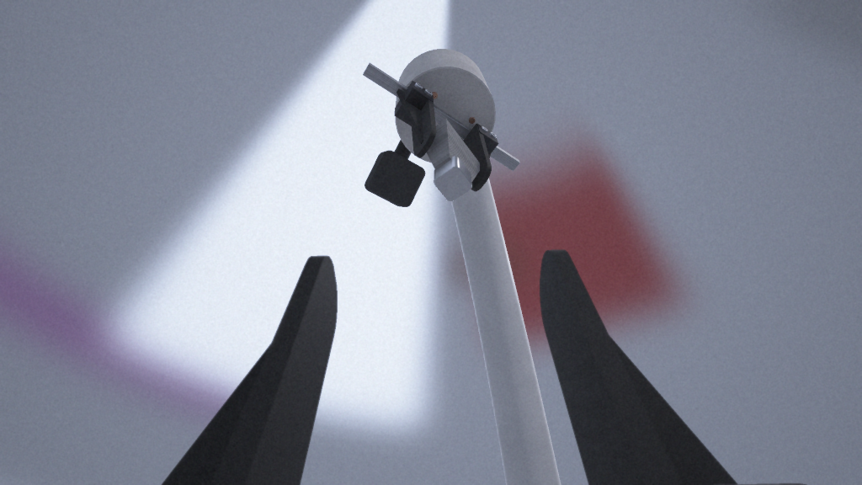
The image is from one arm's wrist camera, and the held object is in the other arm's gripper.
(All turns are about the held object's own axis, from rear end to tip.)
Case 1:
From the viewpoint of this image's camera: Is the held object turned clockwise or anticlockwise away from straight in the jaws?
Clockwise
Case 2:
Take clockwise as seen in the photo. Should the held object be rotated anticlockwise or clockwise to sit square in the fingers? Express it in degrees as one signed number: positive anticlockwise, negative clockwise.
+19
